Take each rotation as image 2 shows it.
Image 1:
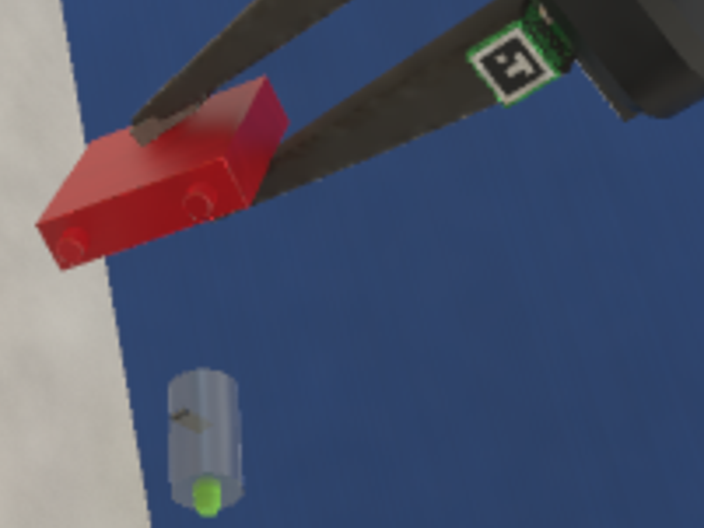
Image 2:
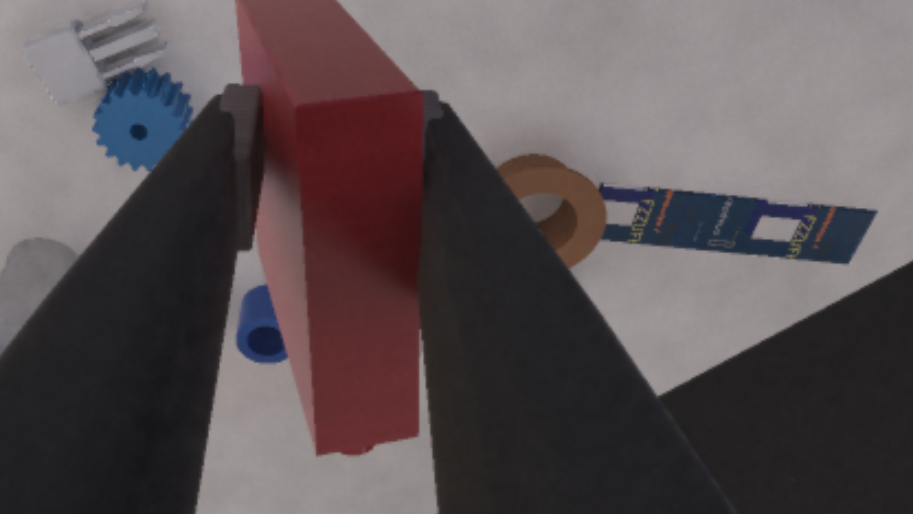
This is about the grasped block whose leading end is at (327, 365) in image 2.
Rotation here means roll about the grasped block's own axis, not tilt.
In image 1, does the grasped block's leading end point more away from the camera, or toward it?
Toward

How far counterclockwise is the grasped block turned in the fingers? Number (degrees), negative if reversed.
13
